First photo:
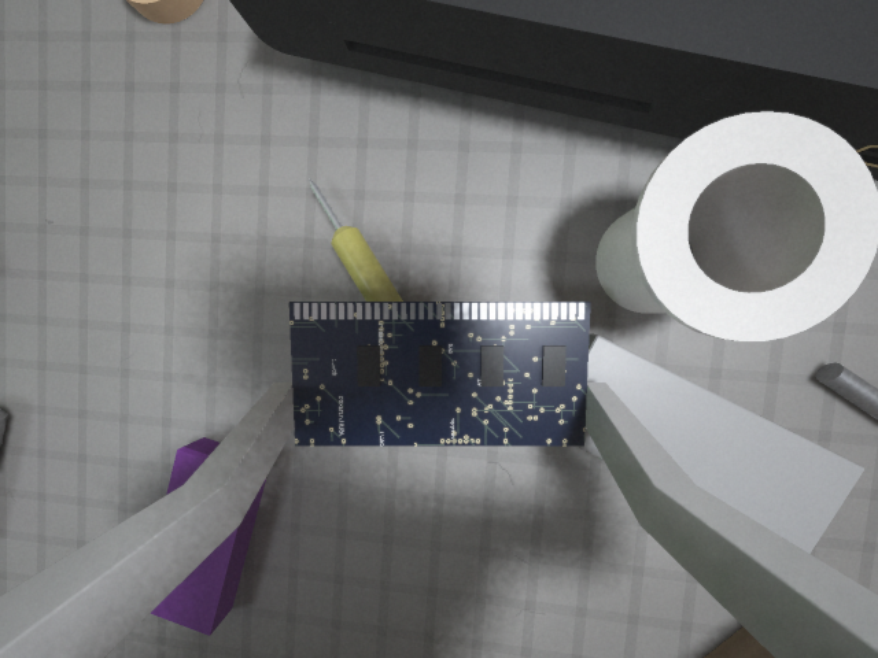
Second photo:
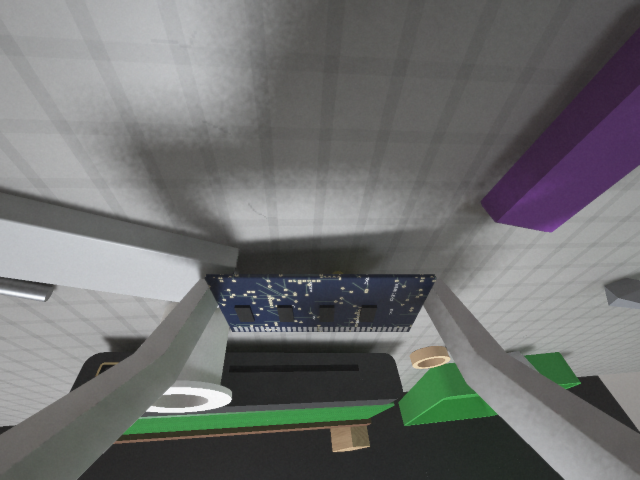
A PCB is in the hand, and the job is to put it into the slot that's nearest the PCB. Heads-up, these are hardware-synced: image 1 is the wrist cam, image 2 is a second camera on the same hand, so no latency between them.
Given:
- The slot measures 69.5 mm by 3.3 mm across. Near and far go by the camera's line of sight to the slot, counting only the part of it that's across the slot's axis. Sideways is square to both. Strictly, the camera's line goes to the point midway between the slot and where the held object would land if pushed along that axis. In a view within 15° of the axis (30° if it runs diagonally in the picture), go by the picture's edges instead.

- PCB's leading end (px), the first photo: (439,301)
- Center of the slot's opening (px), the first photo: (494,76)
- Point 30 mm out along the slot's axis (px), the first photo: (459,209)
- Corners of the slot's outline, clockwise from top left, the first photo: (343,39), (655,104), (647,113), (348,50)
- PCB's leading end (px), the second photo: (320,330)
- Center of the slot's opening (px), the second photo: (297,368)
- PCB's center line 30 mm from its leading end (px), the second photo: (320,283)
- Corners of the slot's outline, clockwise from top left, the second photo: (229,365), (358,364), (359,370), (228,372)
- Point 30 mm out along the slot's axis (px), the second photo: (310,346)
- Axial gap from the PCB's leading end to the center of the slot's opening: 0.051 m
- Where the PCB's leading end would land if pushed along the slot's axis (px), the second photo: (296,372)
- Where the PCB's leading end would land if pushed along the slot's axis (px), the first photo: (499,71)

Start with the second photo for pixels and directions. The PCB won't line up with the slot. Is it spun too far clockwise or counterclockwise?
It's spun 5.4° too far clockwise.

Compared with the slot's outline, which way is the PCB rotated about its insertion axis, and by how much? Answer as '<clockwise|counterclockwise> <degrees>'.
clockwise 5.4

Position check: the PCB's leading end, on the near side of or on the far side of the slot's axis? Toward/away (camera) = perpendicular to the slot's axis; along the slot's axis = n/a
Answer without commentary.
Near side

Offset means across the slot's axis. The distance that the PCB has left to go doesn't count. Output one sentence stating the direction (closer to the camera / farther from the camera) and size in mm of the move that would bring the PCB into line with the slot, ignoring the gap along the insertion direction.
Move it 2 mm farther from the camera.

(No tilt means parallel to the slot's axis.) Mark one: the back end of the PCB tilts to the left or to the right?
left
